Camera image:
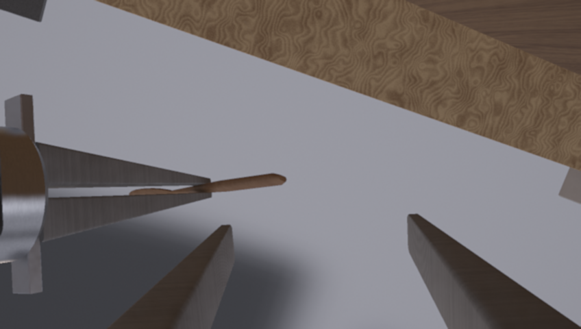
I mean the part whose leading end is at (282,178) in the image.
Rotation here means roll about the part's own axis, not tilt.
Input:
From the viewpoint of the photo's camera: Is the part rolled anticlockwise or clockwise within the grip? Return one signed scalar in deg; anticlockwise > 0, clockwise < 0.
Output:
-16.0
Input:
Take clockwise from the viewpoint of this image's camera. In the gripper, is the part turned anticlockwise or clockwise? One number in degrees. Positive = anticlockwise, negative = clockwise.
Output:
-16.0
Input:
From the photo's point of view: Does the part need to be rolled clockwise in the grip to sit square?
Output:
No
